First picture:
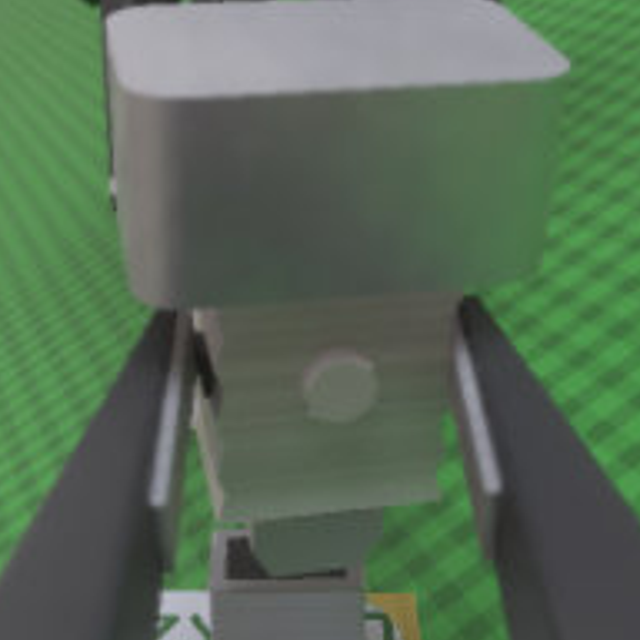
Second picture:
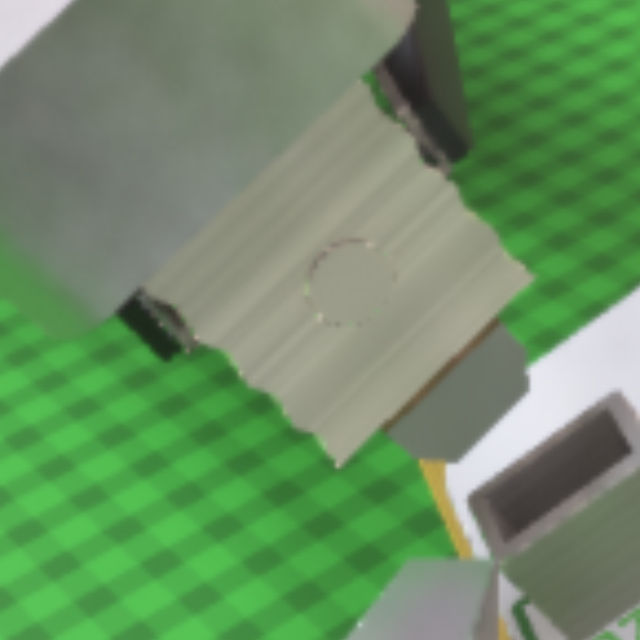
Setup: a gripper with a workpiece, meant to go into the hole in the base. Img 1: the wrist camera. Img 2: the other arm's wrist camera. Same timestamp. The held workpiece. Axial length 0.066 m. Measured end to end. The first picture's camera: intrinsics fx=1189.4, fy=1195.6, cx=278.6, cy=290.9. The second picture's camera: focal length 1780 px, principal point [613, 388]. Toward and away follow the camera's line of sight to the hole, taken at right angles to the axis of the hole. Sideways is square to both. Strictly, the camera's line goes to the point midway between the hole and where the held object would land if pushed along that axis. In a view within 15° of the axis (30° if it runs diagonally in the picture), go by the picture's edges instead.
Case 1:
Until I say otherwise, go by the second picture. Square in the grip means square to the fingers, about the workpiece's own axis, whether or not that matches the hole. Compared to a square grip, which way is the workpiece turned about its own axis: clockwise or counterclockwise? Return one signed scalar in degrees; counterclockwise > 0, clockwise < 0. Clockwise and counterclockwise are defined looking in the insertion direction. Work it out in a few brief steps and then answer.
Across its tip, its midline runs from [446, 451] to [519, 381]
Square in the fingers, that would run from [443, 446] to [522, 386]
So it's rolled about 11° counterclockwise
=> 11
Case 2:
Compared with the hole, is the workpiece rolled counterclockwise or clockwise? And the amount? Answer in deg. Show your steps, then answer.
Across its tip, its midline runs from [446, 451] to [519, 381]
Matched to the hole, that would run from [443, 446] to [522, 386]
So it's rolled about 11° counterclockwise
=> 11° counterclockwise
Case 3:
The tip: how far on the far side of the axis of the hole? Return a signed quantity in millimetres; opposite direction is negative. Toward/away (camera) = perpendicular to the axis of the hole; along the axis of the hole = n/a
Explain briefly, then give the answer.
The second picture: tip at [482, 416], hole at [557, 474]
The first picture: tip at [309, 558], hole at [286, 557]
Let g be the gap along the axis, d the offset away from the second picture's camera, and s the offset to the right in the second picture
s ≈ -1.8 mm
In the second picture it looks 9.6 mm out along the axis: 0.76 g + 0.65 d = 9.6
In the first picture it looks -0.2 mm out along the axis: 0.74 g - 0.67 d - 0.1 s = -0.2
Solving: g = 6.2 mm, d = 7.5 mm
=> 7.5
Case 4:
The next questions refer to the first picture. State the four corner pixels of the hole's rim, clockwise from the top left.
[227, 537], [346, 535], [349, 578], [224, 579]
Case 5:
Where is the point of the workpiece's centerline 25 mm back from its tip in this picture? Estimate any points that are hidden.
[315, 390]
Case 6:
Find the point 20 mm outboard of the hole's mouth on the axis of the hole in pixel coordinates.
[283, 434]
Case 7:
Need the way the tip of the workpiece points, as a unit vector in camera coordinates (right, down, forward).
[-0.01, 0.87, 0.49]
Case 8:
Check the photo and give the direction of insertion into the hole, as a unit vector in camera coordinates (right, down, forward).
[0.02, 0.87, 0.50]
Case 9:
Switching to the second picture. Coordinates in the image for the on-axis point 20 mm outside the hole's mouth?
[452, 356]
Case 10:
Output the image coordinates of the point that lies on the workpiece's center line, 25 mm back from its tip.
[337, 268]
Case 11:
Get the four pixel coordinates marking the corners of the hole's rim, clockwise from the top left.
[482, 496], [607, 406], [634, 451], [505, 543]
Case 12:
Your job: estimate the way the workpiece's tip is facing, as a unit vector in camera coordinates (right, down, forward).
[0.51, 0.57, 0.65]
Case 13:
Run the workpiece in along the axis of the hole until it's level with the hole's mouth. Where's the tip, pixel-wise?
[514, 451]
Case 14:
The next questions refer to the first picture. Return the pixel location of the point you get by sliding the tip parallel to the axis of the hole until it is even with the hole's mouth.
[310, 595]
